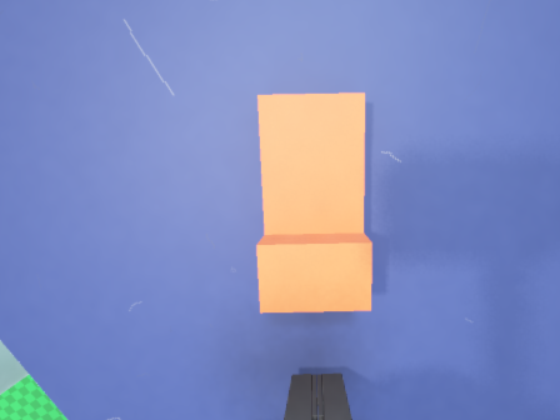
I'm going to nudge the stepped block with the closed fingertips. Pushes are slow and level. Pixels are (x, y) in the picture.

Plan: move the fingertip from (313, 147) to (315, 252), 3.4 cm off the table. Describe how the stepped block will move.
It slides along with almost no turn.
